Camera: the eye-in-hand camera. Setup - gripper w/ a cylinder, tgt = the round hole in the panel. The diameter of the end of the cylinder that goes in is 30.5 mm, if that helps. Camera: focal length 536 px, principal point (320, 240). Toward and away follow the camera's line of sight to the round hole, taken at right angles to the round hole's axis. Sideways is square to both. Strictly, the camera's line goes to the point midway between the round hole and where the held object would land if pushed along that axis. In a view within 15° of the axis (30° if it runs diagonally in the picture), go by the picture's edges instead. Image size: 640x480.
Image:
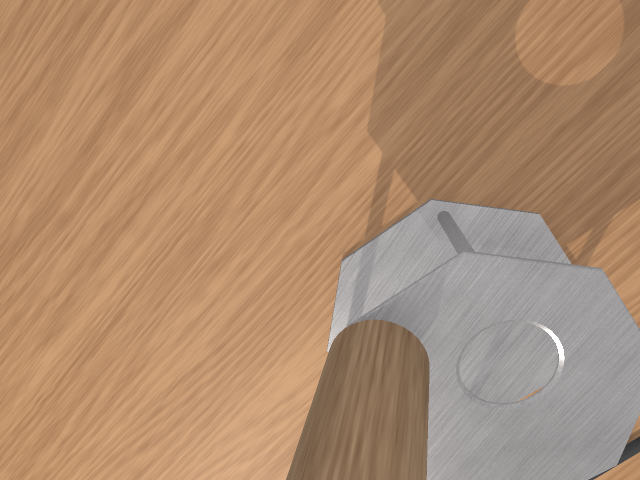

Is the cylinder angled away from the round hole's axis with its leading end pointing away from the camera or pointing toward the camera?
away
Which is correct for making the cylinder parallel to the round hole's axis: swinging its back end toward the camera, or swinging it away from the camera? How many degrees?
4° away
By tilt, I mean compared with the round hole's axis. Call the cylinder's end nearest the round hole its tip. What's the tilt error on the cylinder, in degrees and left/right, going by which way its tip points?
11° right
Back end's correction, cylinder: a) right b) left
a
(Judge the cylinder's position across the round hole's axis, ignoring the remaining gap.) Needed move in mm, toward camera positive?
-20 mm
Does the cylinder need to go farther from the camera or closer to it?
Farther from the camera, by 20 mm.
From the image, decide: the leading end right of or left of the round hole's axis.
left
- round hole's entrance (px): (509, 366)
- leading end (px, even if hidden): (378, 360)
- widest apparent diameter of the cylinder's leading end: 88 px
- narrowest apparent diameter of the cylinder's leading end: 73 px
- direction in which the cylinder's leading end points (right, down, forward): [0.20, -0.37, 0.91]
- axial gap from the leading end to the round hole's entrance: 4 mm
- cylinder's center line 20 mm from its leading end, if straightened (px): (386, 403)
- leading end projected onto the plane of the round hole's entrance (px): (377, 352)
